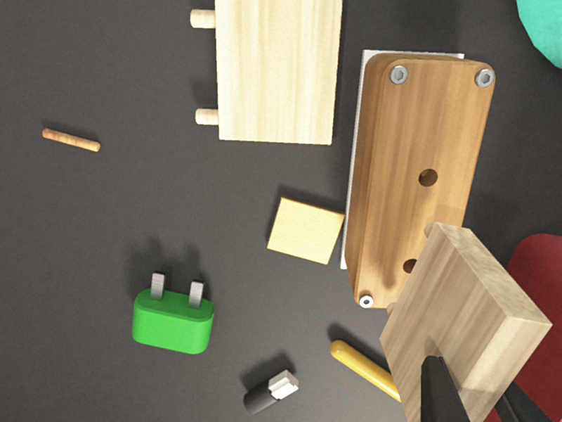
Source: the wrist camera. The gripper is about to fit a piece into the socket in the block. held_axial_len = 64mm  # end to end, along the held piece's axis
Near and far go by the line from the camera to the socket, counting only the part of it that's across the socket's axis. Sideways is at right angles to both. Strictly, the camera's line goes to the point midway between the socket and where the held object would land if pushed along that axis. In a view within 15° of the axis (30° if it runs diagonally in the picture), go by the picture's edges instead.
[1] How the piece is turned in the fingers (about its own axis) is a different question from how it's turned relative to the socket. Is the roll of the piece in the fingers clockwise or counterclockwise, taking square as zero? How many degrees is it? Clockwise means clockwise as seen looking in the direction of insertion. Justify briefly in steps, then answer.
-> Across its leading end, its midline runs from (404, 268) to (418, 271)
Square in the fingers, that would run from (404, 268) to (419, 271)
So it's rolled about 2° clockwise
Final answer: Clockwise, 2°
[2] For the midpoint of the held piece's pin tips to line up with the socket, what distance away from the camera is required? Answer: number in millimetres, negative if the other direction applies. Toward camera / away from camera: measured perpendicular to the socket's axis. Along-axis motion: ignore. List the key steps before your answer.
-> Leading end at (411, 269), socket at (419, 224)
Gap along the axis ≈ 7.2 mm
Pushed straight in, it lands at (407, 261)
Its miss has a component of 27.0 px farther from the camera
Scale that way ≈ 1.94 px/mm
Offset = 27.0 / 1.94 = 13.9 mm
Final answer: -13.9
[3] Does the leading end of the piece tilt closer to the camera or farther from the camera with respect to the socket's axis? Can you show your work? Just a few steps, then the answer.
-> If it were straight, the piece would be seen about 36° from end-on
It's seen about 40° from end-on
Its back end leans 40 - 36 = 4° farther from the camera, so its leading end points closer to the camera
Final answer: Closer
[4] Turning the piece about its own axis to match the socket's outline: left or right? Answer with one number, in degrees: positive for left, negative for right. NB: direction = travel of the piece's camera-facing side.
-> 12
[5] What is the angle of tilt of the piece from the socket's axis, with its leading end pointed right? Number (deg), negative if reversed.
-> 0
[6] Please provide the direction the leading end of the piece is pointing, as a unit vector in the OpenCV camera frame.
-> [-0.05, -0.47, 0.88]
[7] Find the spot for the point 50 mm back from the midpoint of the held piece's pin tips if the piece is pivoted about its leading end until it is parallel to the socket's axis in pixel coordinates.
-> (455, 352)
